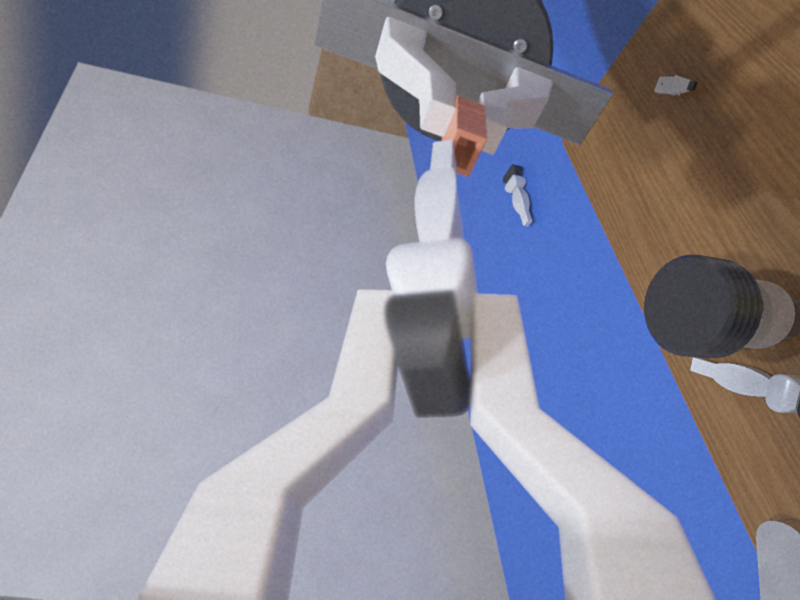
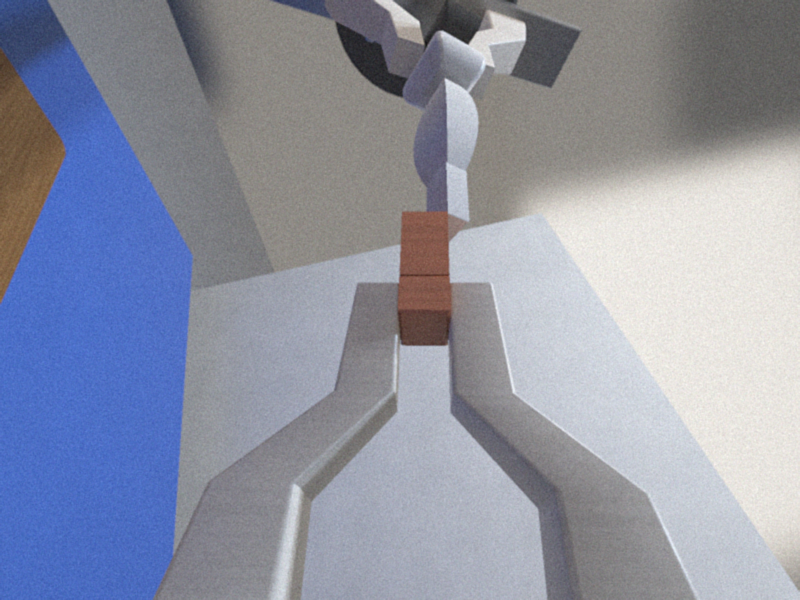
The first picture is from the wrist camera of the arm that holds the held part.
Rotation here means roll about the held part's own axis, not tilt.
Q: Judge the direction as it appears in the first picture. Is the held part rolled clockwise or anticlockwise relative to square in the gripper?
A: Anticlockwise
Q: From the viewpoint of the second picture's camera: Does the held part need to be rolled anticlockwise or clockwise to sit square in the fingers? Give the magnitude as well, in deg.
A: Anticlockwise, 11°
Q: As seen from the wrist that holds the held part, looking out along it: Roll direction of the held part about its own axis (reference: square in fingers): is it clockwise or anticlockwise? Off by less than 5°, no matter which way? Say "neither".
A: Anticlockwise
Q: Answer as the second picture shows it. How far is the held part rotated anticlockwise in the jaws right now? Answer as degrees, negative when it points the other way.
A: -11
